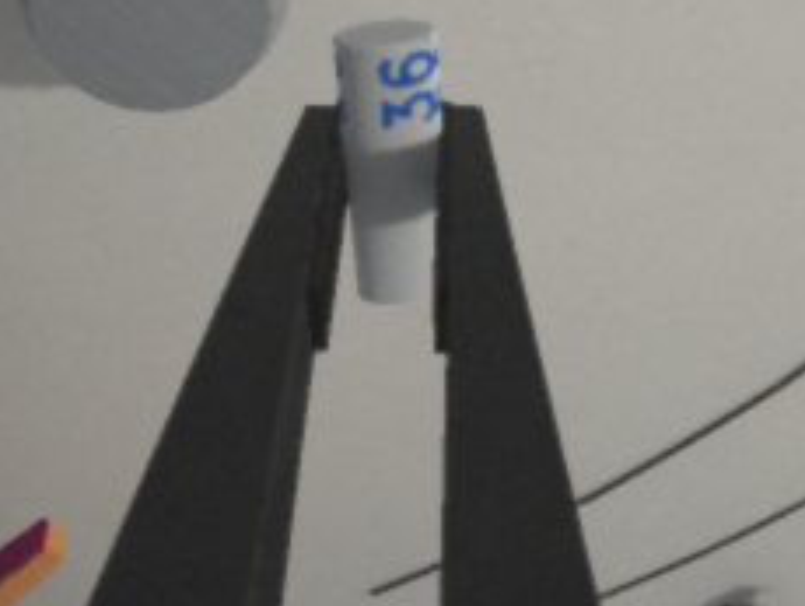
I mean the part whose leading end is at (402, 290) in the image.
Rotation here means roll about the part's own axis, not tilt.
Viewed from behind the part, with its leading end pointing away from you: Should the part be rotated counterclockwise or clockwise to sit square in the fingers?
clockwise

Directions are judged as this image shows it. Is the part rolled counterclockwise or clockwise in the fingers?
counterclockwise

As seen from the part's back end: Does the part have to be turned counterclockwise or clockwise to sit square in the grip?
clockwise
